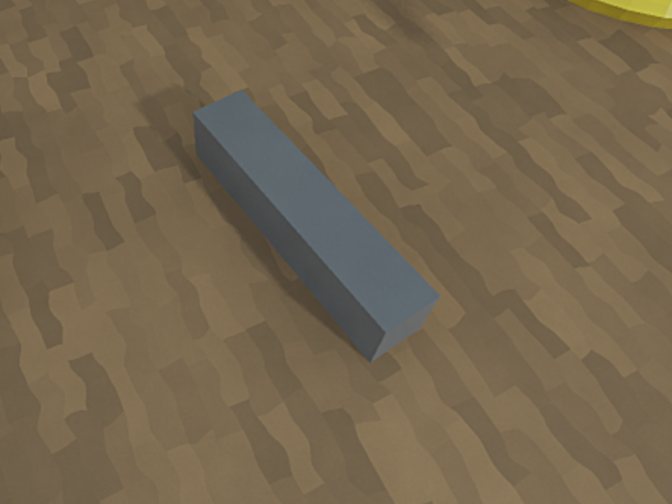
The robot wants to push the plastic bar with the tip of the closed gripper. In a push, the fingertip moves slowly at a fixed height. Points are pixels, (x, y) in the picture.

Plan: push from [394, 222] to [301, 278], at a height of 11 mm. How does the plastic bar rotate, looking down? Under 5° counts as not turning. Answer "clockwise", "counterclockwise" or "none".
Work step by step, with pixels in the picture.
In the picture, it goes mostly left.
The center of mass is at [300, 214]. Projected to the push's height, it's at [299, 220].
The push's line passes below the center of mass.
Pushing left, below the center of mass, turns it clockwise.
Answer: clockwise
